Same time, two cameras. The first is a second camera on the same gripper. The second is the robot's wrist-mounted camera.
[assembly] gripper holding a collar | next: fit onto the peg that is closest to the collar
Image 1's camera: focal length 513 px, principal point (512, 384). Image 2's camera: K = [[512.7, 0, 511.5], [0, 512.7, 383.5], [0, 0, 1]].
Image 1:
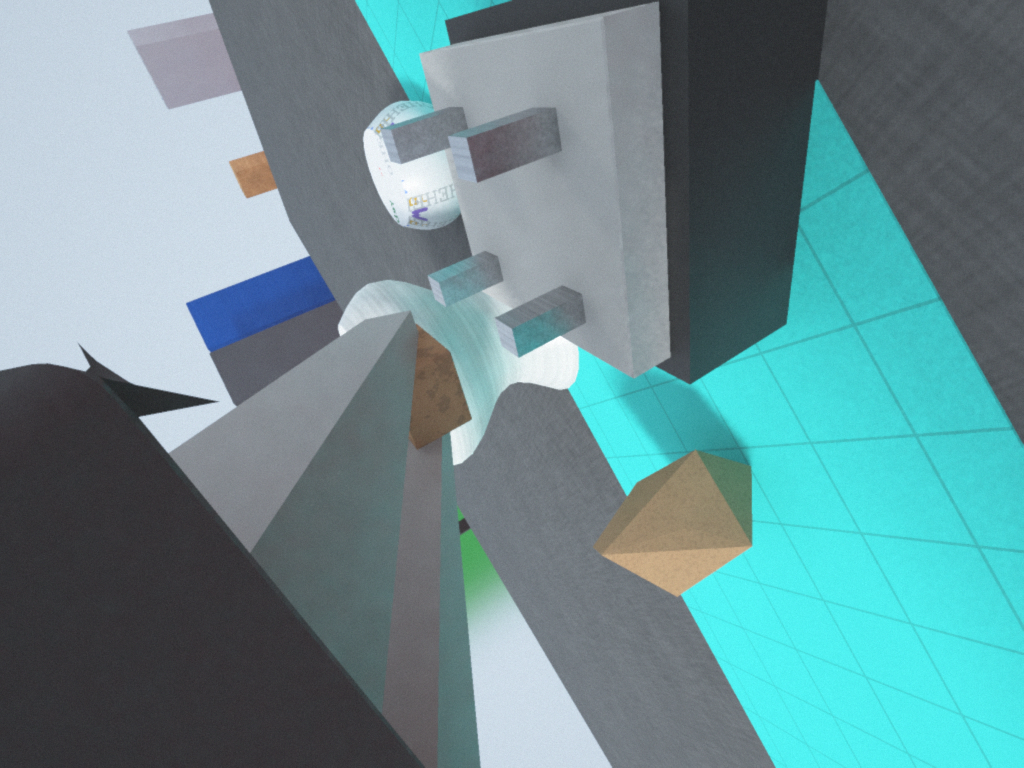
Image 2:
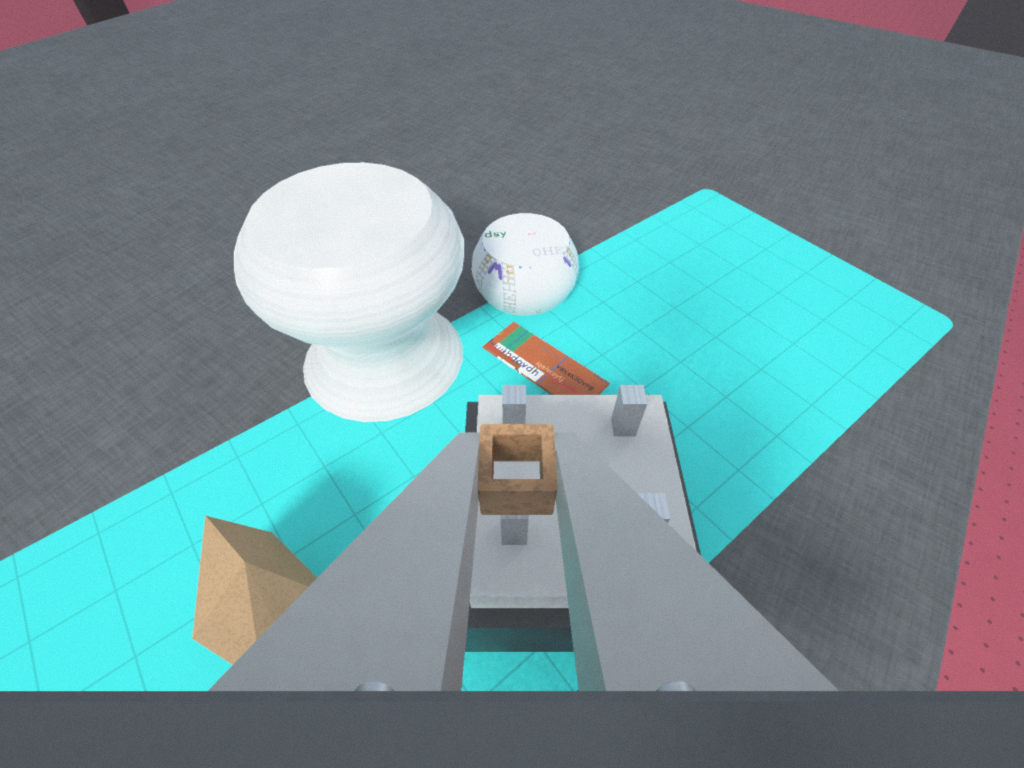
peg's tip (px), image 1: (506, 337)
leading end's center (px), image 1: (444, 370)
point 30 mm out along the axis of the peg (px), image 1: (411, 385)
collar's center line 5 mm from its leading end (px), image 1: (427, 379)
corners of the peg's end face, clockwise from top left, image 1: (494, 317), (511, 328), (518, 358), (501, 346)
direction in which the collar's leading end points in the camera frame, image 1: [0.83, -0.45, 0.33]
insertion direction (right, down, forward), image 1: [0.83, -0.45, 0.33]
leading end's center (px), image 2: (516, 482)
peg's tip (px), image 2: (514, 505)
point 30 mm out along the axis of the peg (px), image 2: (514, 462)
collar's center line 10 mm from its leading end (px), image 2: (517, 466)
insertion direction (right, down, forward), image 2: [0.00, 0.62, 0.79]
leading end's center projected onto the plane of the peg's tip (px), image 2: (516, 510)
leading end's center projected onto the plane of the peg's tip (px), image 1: (509, 337)

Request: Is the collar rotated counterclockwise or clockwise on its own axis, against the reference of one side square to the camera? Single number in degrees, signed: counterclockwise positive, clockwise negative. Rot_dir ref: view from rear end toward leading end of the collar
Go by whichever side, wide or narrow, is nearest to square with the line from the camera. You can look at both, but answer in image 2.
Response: 1

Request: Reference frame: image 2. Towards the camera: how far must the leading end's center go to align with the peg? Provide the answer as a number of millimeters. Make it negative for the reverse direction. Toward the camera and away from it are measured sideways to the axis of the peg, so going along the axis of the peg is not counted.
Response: -1.6

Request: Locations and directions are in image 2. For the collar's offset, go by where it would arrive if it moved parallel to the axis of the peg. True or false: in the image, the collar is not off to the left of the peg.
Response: True
